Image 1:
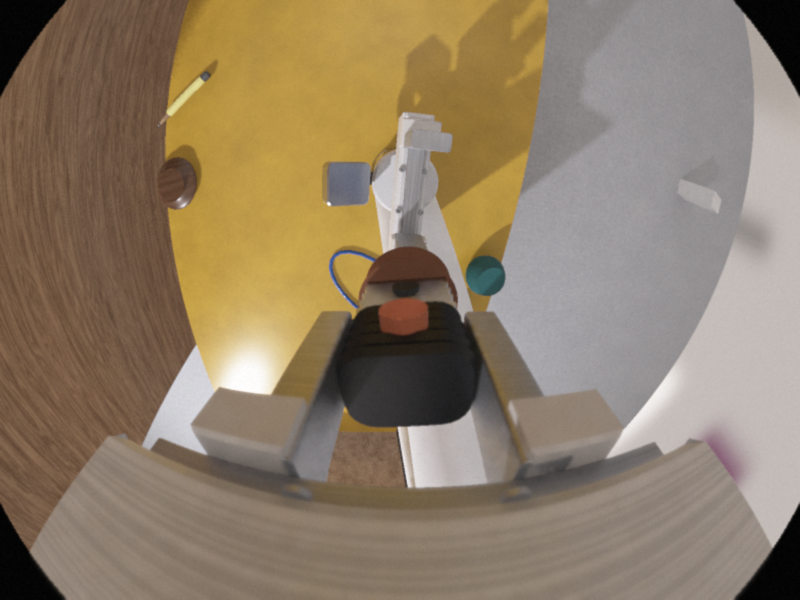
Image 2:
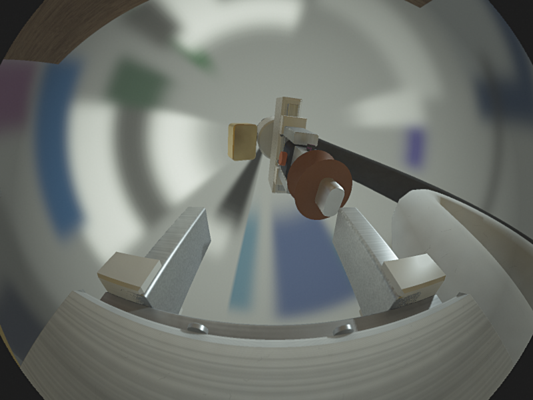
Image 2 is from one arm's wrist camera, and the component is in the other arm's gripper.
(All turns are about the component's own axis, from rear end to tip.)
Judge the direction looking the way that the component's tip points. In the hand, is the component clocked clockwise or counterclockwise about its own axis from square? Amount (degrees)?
counterclockwise, 4°

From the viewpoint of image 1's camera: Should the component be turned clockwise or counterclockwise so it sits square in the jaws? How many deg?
clockwise, 4°

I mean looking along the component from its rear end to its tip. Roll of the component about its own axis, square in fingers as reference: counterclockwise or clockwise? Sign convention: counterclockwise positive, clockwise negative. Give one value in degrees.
4
